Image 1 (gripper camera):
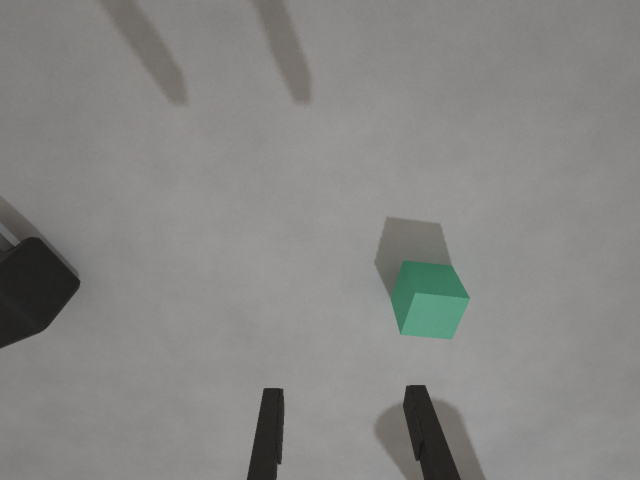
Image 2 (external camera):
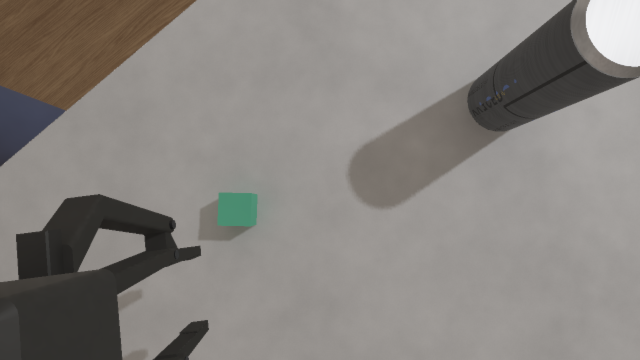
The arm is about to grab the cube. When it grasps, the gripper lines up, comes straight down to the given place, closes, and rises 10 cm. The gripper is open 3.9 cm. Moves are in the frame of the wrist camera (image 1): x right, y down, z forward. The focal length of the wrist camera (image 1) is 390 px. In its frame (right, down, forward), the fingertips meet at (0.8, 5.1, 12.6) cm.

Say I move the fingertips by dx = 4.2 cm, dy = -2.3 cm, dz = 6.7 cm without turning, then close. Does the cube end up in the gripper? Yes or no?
Yes
